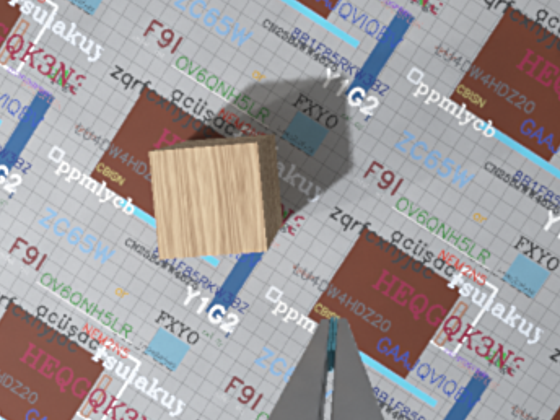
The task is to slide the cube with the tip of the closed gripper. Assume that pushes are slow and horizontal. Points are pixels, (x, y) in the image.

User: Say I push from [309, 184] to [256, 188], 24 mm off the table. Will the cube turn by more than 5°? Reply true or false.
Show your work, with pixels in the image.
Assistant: In the image, it goes mostly left.
The center of mass is at [222, 191].
The push's line passes through the center of mass.
Pushing left, through the center of mass, slides it with almost no turn.
Answer: false
